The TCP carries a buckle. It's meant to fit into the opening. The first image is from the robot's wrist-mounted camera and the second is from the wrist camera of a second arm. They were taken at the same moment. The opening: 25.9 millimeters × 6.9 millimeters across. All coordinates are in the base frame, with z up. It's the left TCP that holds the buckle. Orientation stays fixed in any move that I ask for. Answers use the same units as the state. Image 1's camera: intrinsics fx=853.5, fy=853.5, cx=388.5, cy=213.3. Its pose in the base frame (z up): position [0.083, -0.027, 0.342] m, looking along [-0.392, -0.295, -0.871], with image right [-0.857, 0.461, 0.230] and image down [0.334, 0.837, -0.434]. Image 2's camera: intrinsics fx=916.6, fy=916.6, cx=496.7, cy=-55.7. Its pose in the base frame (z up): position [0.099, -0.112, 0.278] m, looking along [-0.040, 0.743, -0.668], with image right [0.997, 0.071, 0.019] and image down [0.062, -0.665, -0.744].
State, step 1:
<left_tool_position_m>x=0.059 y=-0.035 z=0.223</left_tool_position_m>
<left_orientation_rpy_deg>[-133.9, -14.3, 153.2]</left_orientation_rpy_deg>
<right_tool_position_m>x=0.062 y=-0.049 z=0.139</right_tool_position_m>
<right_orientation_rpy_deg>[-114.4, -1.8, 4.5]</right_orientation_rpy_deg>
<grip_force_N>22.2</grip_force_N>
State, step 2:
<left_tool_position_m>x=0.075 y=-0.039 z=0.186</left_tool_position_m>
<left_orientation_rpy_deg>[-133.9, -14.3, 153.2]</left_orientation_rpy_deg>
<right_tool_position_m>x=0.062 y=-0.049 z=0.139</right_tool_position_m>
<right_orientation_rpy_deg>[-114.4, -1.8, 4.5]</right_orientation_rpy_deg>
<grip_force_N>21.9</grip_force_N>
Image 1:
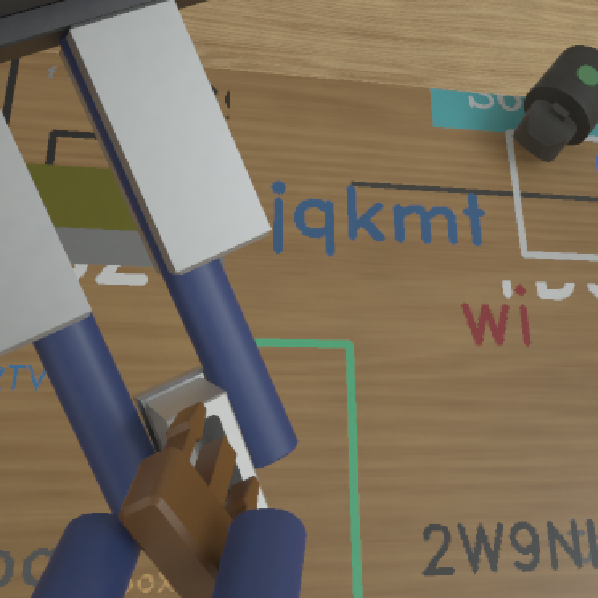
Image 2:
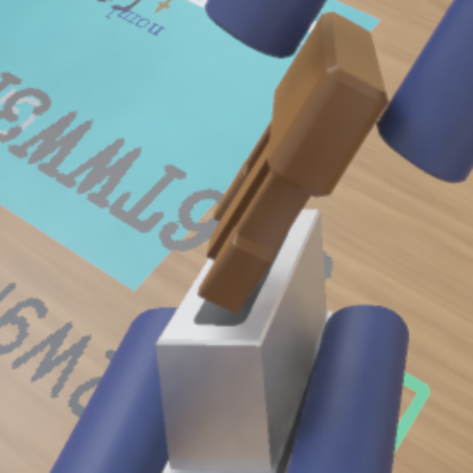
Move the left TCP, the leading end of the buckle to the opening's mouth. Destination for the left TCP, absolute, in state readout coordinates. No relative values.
x=0.075 y=-0.035 z=0.176
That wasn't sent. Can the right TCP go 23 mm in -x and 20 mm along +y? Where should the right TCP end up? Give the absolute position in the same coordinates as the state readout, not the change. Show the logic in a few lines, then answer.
Now at x=0.062 y=-0.049 z=0.139
Move by x=-0.023 y=0.020 z=0.000
x: 0.062 - 0.023 = 0.039
y: -0.049 + 0.020 = -0.029
z: 0.139 + 0.000 = 0.139
Answer: x=0.039 y=-0.029 z=0.139
